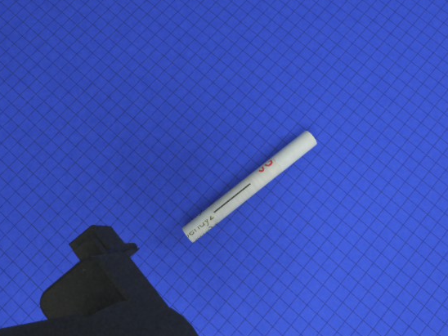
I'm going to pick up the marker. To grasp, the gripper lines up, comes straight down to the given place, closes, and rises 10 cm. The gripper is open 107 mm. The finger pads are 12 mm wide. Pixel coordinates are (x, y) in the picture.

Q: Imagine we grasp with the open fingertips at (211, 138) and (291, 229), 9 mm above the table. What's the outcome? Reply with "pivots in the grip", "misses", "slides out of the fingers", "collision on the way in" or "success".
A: success
